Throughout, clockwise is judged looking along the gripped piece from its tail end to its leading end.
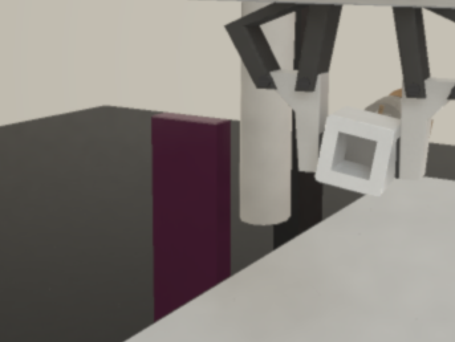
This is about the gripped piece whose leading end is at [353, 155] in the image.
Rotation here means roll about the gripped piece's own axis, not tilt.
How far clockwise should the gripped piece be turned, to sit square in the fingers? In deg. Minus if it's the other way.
10
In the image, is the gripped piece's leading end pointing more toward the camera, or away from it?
toward
